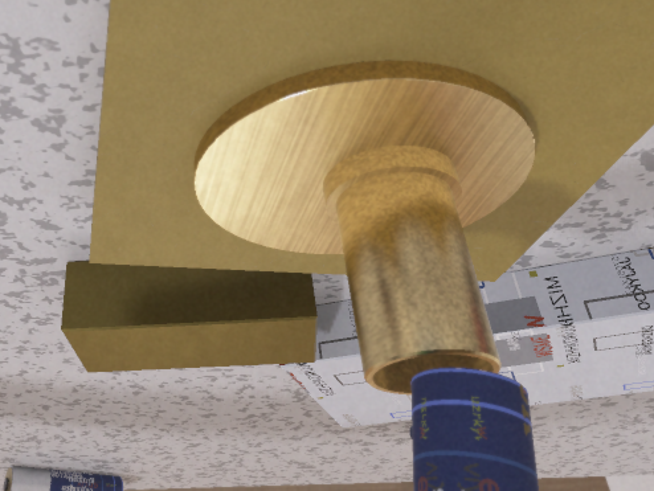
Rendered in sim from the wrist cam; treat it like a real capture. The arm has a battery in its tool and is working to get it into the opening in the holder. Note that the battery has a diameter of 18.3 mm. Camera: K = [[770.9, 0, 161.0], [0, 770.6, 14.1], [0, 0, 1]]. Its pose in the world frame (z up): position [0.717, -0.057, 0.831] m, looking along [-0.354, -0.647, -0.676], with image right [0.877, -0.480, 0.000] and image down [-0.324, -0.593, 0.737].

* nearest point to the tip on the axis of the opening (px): [437, 397]
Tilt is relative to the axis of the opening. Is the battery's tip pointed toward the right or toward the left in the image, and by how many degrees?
Toward the right, 11°
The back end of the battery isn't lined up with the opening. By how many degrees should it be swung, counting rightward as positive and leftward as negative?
+11°
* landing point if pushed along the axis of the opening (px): [462, 362]
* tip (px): [468, 386]
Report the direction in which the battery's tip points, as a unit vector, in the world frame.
[0.17, -0.08, -0.98]
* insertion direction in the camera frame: [0.00, -0.74, 0.68]
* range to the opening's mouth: 15.9 cm
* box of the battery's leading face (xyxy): [411, 365, 527, 405]
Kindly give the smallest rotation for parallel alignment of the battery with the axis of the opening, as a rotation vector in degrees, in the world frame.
[4, 10, 0]
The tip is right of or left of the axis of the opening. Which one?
right
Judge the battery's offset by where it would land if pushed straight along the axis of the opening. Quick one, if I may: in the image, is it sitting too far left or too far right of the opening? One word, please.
right
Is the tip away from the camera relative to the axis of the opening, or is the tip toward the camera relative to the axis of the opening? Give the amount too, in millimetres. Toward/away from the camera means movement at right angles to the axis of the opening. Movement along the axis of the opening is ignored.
toward, 4.8 mm
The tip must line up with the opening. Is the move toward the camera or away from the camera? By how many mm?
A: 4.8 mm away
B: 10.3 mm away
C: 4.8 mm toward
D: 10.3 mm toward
A
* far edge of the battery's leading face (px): [471, 404]
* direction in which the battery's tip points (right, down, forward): [0.19, -0.74, 0.65]
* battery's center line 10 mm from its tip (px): [472, 451]
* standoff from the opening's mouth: 3.8 mm
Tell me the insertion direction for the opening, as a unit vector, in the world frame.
[0.00, 0.00, -1.00]
